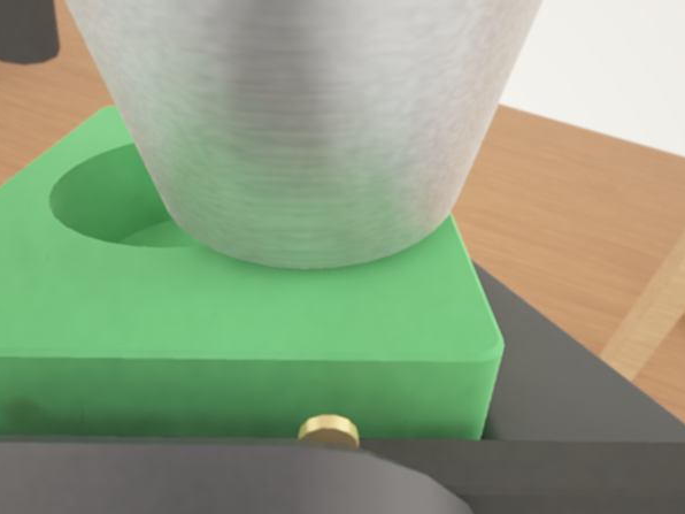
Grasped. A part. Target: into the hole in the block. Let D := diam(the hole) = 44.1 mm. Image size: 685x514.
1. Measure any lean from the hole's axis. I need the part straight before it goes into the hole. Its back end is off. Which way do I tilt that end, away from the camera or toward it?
Away from the camera.

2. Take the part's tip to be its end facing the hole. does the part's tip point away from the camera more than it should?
yes

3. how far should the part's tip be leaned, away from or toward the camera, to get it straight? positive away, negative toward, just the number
-10°

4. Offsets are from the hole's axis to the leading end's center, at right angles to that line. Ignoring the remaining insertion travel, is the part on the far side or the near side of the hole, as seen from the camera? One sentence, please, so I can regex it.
It is on the near side.

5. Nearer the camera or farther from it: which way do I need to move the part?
Farther from it.

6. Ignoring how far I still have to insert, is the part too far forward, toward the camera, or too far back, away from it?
It's too far forward.

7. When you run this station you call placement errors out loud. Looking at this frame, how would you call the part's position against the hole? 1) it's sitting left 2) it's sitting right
2
